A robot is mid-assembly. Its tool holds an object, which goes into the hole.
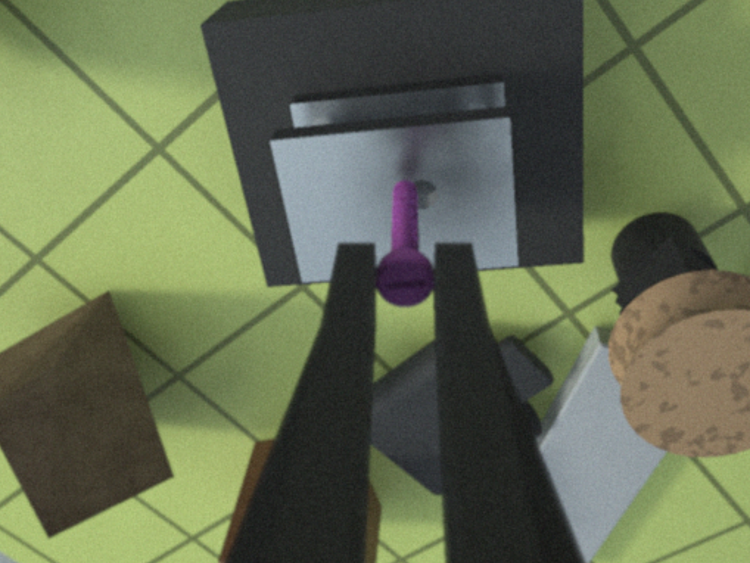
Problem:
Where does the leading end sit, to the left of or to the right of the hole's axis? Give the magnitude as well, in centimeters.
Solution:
Left, 0.3 cm
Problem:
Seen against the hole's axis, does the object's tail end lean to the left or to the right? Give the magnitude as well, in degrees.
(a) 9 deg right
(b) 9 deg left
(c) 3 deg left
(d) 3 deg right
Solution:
d
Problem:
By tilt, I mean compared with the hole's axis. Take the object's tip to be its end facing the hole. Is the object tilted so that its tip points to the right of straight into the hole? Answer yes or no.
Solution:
no
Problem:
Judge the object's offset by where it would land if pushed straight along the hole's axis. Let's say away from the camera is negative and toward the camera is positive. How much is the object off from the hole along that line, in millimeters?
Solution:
+2 mm
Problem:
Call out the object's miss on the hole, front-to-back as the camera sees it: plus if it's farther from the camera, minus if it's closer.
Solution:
-2 mm
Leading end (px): [405, 190]
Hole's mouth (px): [421, 194]
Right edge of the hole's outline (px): [437, 196]
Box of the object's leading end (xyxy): [393, 179, 417, 201]
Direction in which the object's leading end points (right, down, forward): [0.00, -0.52, 0.86]
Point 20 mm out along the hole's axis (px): [416, 256]
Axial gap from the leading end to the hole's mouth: 0.4 cm
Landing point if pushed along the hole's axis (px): [406, 180]
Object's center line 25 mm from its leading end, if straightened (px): [394, 273]
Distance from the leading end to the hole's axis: 0.4 cm
